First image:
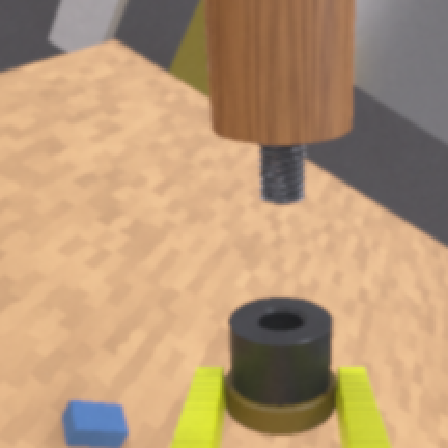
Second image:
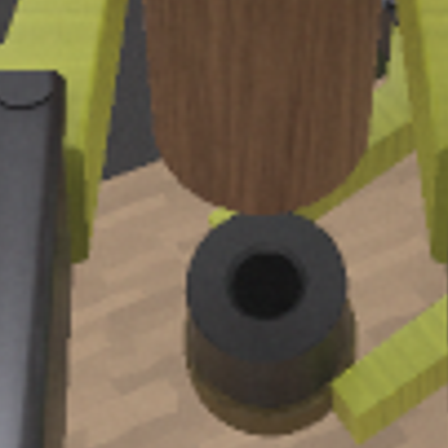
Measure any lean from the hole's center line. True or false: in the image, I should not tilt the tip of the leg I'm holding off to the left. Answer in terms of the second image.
True

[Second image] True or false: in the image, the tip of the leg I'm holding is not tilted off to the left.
False
